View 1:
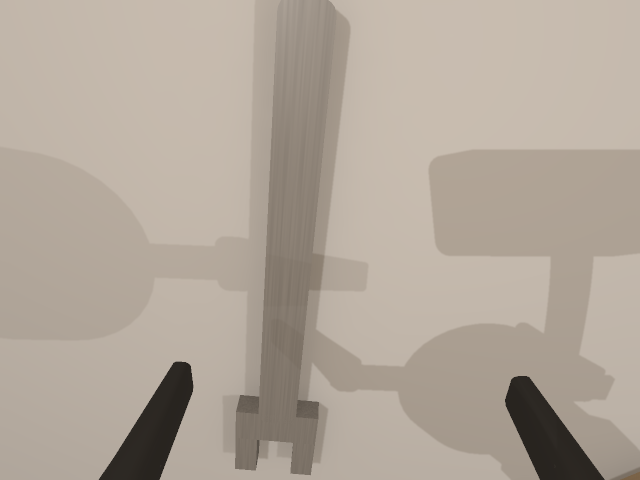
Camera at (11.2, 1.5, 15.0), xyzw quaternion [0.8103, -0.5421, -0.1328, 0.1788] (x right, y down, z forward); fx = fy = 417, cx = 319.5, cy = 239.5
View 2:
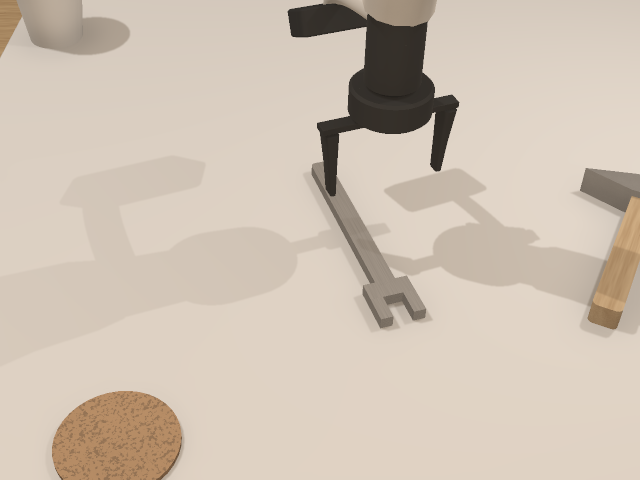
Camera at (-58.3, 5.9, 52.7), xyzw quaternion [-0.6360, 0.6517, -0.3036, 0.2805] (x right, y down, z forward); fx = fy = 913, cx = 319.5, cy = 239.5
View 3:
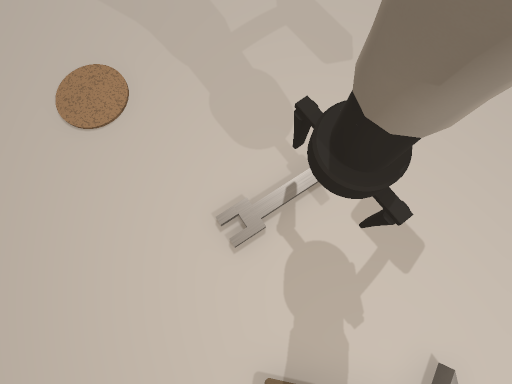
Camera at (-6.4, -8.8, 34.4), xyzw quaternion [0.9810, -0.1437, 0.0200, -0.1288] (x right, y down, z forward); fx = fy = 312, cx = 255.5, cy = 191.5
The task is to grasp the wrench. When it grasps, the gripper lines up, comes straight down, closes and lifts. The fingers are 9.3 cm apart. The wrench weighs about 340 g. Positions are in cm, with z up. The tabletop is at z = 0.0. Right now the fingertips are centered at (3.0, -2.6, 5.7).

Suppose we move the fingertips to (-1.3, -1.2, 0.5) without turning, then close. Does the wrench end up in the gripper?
Yes
